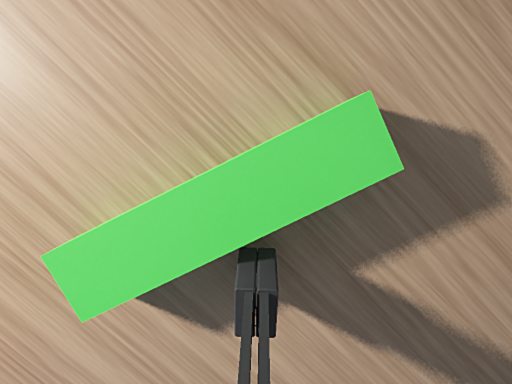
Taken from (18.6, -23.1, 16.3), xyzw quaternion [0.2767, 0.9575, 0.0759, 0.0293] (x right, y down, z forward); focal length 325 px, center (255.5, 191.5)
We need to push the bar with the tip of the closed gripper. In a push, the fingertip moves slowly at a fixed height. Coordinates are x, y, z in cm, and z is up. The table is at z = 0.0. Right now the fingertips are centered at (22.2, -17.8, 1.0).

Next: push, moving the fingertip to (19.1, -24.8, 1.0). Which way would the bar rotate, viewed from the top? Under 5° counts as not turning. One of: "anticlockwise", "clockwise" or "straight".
anticlockwise
